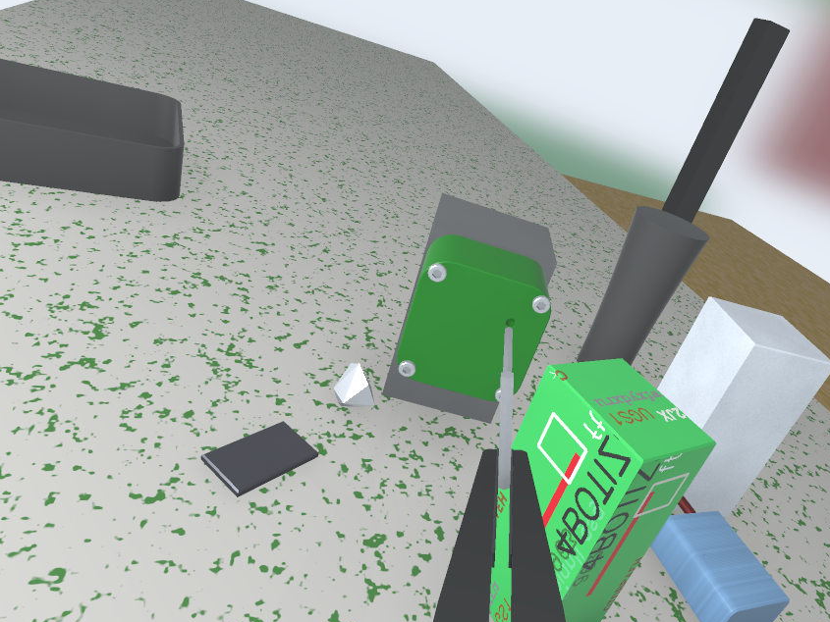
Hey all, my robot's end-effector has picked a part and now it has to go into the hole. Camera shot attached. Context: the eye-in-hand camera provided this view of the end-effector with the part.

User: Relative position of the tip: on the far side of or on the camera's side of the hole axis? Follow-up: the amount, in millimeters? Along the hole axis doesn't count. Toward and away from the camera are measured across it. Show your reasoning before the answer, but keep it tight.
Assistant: Tip at [508, 330], hole at [510, 322]
Gap along the axis ≈ 6.6 mm
Pushed straight in, it lands at [508, 322]
Its miss has a component of 0.9 px towards the camera
Scale that way ≈ 2.32 px/mm
Offset = 0.9 / 2.32 = 0.4 mm
Final answer: Camera's side, 0.4 mm
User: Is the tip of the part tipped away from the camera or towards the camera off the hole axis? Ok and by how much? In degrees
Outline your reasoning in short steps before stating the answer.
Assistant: Tip at [508, 330]
50 mm back along its center line: [506, 404]
If it were straight, that would be at [511, 413]
The difference has a component of 8.3 px towards the camera
At about 2.78 px/mm, that's 8.3 / 2.78 = 3.0 mm
Its back end leans asin(3.0 / 50) = 3° that way, so its tip points away from the camera
Final answer: Away, 3°
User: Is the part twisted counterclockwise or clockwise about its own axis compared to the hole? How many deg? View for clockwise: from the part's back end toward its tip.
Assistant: Can't tell exactly from this view: somewhere between 8° counterclockwise and 38° counterclockwise. A closer look or another angle would help.
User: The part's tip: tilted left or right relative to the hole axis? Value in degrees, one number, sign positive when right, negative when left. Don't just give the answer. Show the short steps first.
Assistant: Tip at [508, 330]
50 mm back along its center line: [506, 404]
If it were straight, that would be at [511, 413]
The difference has a component of 4.9 px left
At about 3.42 px/mm, that's 4.9 / 3.42 = 1.4 mm
Its back end leans asin(1.4 / 50) = 2° that way, so its tip points right
Final answer: 2
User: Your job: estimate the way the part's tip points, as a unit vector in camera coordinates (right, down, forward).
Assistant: [0.02, -0.41, 0.91]
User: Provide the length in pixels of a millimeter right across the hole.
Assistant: 2.6
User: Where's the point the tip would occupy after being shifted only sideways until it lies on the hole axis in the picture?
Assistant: [511, 331]
